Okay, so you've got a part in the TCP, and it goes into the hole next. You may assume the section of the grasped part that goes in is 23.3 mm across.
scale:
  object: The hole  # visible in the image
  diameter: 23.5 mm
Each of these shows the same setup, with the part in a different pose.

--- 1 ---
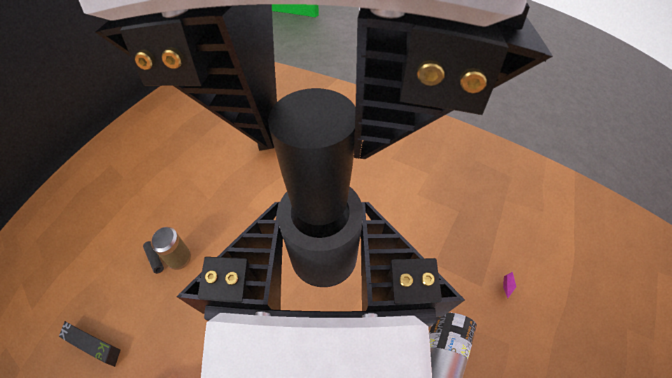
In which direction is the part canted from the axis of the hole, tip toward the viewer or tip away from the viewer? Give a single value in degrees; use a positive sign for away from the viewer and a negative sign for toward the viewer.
0

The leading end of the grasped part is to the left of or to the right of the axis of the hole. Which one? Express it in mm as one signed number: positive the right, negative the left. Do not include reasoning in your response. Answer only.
0

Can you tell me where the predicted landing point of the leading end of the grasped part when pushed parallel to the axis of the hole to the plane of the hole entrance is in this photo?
(320, 211)

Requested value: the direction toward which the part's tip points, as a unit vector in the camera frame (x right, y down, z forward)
[0.00, 0.57, 0.82]

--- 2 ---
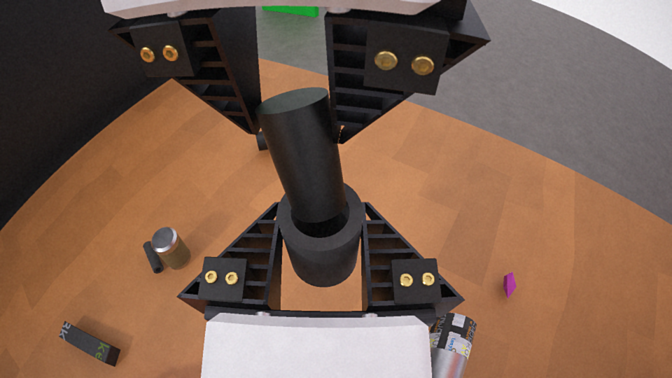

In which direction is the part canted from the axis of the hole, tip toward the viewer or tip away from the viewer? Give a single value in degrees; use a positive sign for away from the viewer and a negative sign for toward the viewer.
-23

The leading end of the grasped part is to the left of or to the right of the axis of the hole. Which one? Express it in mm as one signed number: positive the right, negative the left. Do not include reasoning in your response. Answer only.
0

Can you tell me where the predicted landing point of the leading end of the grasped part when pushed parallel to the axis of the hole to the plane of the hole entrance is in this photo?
(320, 211)

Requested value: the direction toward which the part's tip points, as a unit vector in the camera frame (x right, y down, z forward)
[0.19, 0.83, 0.53]

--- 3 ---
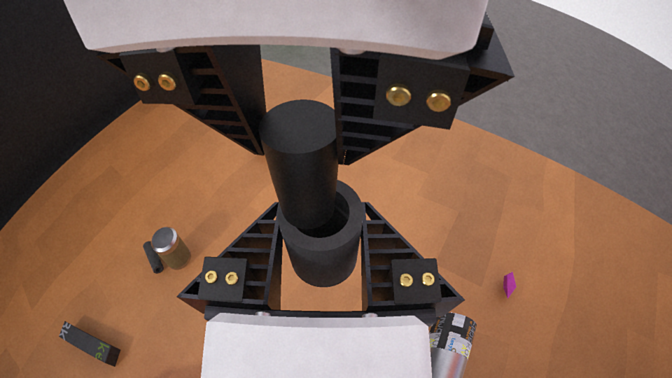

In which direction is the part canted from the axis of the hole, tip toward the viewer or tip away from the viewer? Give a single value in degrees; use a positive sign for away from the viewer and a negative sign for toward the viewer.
-3

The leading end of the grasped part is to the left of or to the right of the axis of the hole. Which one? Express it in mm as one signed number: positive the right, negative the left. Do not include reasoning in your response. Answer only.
-5

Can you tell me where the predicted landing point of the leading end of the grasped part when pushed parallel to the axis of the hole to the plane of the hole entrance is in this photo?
(308, 207)

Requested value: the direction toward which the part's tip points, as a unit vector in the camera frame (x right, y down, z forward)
[-0.01, 0.61, 0.79]

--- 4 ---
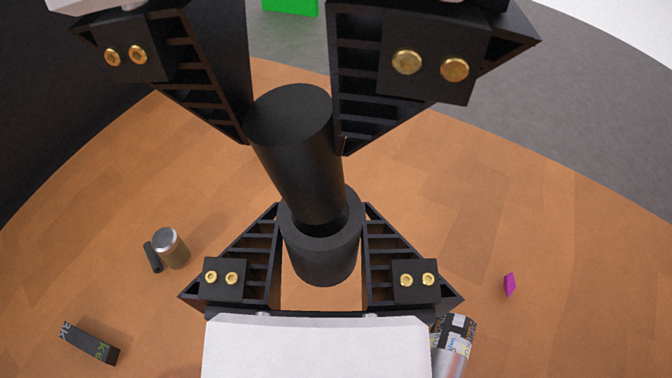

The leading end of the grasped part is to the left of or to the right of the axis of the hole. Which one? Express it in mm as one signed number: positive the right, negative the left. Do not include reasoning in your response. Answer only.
0

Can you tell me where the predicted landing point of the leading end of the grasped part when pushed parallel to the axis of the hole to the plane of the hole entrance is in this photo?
(319, 215)

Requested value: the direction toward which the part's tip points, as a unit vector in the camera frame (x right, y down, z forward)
[0.15, 0.56, 0.82]

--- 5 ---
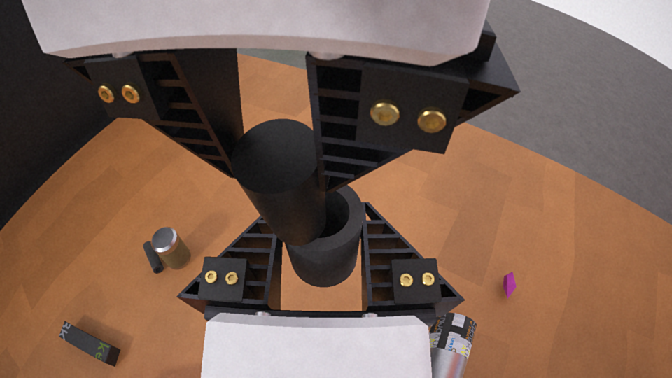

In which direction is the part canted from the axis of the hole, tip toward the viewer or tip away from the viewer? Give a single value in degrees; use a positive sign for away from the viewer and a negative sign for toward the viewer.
5

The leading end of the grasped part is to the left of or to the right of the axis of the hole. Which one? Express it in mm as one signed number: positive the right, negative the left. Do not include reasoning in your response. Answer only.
-9

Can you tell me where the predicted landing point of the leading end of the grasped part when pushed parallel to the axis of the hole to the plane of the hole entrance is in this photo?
(299, 224)

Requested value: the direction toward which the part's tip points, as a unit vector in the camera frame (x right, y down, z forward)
[0.05, 0.49, 0.87]

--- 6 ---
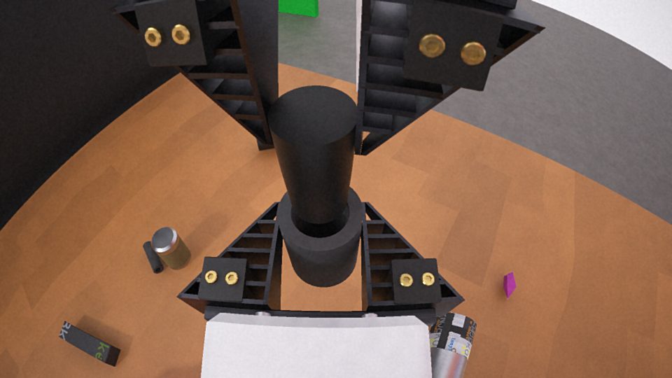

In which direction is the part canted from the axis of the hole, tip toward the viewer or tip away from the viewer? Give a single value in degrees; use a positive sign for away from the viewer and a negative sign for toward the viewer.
0

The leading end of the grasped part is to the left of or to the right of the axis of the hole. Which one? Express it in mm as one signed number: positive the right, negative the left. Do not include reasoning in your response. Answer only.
0

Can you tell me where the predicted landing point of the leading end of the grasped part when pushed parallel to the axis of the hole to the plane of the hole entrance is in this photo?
(320, 211)

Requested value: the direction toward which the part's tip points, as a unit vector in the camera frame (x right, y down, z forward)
[0.00, 0.57, 0.82]

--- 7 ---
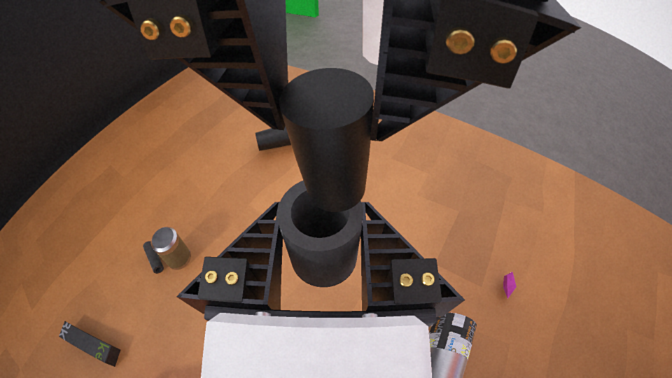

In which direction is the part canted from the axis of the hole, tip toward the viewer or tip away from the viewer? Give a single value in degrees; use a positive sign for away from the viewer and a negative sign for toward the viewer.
2

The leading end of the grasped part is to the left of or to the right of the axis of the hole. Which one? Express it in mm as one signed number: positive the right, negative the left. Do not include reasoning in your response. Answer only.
7

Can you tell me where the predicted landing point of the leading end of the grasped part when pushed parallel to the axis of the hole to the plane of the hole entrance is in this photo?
(336, 208)

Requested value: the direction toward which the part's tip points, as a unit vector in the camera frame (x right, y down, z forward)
[0.06, 0.55, 0.84]
